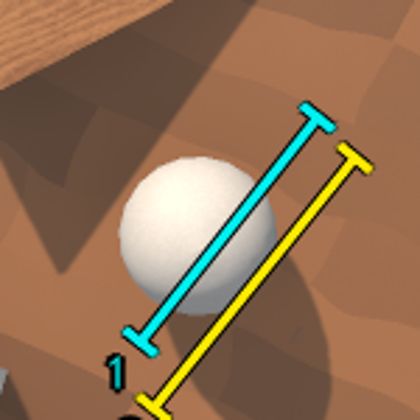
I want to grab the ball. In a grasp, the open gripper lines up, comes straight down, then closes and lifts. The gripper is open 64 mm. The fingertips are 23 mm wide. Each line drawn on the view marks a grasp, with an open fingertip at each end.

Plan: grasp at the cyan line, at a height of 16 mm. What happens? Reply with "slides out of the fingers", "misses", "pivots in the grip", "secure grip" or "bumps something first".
secure grip
